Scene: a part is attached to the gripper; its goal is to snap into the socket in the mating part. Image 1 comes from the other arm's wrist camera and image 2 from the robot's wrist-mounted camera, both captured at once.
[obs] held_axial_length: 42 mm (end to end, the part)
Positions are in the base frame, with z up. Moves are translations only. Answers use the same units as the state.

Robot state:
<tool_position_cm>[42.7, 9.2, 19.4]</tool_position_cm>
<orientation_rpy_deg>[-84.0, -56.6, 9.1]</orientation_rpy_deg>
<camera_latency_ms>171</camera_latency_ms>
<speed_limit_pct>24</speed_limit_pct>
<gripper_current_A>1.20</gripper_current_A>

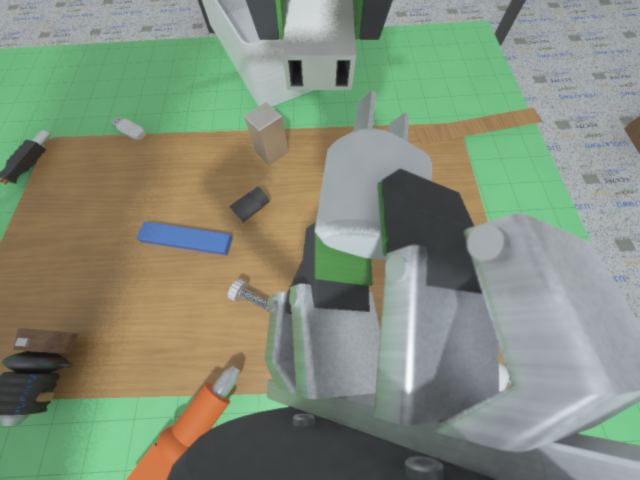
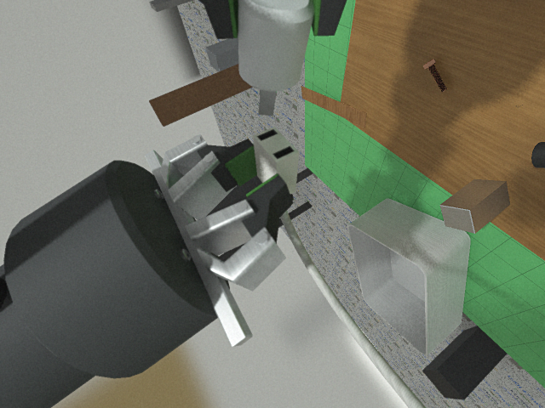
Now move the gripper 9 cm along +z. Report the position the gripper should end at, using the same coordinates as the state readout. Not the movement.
[42.7, 9.2, 28.4]
